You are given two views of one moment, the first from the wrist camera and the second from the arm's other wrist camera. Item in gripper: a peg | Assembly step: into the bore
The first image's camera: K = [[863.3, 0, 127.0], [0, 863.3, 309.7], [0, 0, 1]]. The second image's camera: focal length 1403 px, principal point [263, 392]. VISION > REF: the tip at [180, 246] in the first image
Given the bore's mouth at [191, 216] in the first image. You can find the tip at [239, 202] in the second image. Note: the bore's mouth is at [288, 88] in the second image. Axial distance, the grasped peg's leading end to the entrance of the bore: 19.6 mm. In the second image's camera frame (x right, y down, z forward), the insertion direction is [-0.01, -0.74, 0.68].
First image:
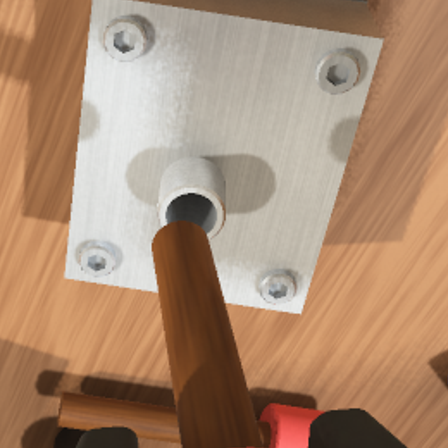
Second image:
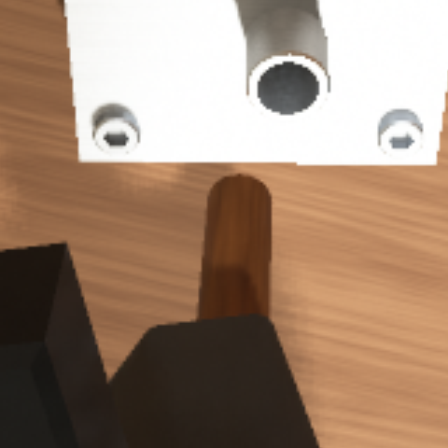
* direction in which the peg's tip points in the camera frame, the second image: [0.02, -0.64, 0.77]
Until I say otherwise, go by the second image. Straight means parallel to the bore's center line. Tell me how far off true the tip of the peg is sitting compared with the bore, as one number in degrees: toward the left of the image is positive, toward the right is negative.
-2°
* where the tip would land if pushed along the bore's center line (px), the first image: [184, 179]
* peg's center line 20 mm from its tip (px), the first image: [198, 334]
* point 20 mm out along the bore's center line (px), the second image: [292, 191]
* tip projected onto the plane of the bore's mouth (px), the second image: [239, 101]
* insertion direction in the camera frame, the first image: [0.08, -0.57, 0.81]
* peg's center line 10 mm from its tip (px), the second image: [237, 250]
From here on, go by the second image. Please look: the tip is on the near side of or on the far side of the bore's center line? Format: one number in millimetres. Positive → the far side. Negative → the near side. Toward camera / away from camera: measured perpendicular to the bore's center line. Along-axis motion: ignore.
1.8
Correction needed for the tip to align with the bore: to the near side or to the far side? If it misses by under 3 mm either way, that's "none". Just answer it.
none
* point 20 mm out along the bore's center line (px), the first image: [187, 287]
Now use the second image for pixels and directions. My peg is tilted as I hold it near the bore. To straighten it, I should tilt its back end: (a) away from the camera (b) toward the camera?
a
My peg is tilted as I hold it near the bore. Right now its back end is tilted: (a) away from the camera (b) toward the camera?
b
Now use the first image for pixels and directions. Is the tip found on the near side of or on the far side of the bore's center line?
near side
